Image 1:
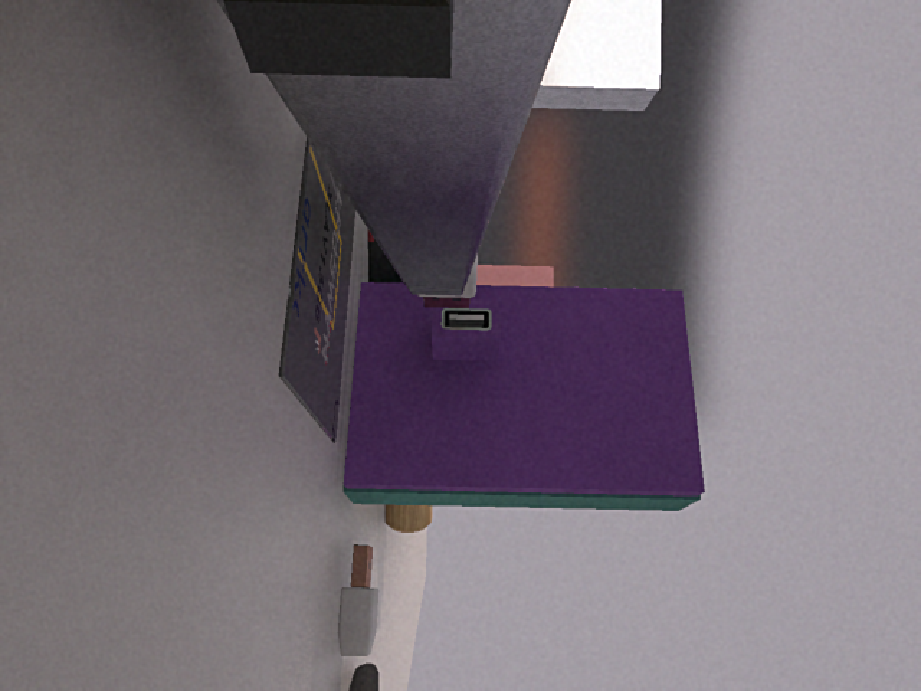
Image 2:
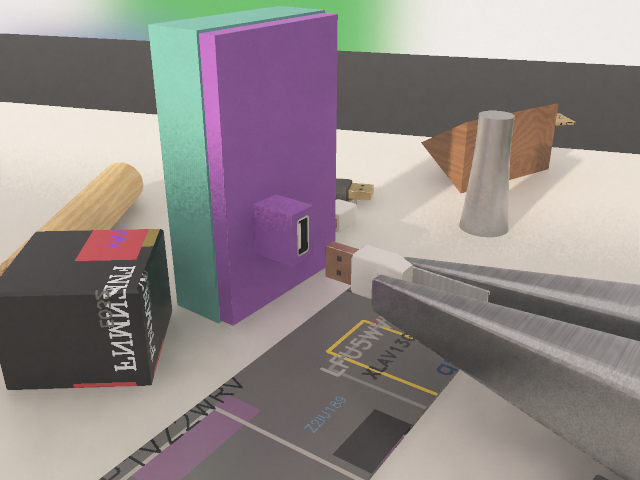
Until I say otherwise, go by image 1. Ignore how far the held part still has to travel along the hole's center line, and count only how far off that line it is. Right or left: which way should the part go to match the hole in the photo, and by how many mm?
Right, 5.4 mm

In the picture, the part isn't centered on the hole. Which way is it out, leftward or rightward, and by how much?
Leftward, 5.4 mm

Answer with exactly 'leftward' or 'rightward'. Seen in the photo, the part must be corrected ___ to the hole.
rightward
